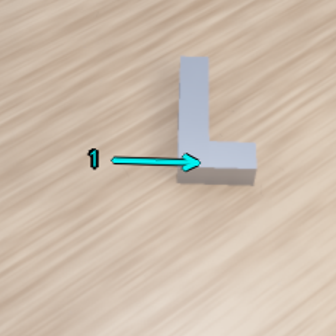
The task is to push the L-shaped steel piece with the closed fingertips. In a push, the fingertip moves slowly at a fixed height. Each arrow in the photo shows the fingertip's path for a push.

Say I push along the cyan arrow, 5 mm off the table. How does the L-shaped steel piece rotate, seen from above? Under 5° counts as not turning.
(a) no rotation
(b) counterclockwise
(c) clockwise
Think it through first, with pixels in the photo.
The push goes from (114, 160) to (196, 162).
In the photo, it goes mostly right.
The center of mass is at (202, 128). Projected to the push's height, it's at (202, 133).
The push's line passes below the center of mass.
Pushing right, below the center of mass, turns it counterclockwise.
Answer: b
